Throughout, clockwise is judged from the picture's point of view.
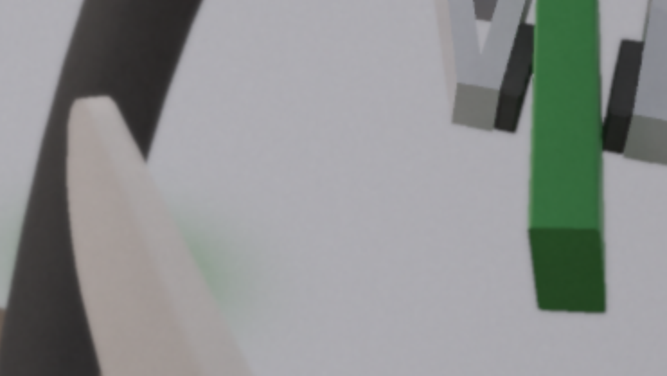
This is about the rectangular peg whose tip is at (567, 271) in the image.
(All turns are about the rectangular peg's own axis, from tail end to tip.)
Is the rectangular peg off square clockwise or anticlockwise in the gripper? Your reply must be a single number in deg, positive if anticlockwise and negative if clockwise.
11
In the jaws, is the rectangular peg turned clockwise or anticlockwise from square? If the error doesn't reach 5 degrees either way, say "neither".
Anticlockwise
